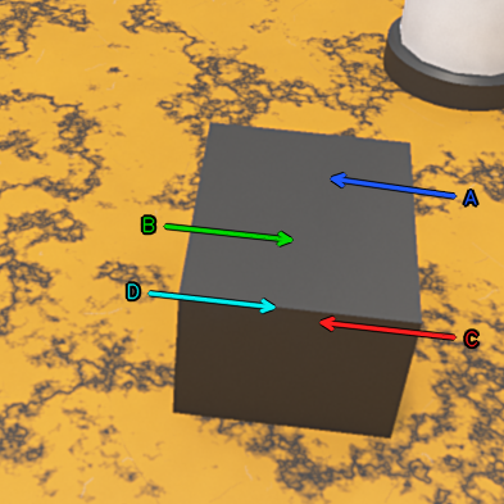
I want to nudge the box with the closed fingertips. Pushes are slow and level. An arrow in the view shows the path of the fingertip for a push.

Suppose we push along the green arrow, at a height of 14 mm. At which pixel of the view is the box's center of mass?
(295, 272)

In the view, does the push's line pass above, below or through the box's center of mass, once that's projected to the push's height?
Above it

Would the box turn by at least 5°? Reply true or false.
true
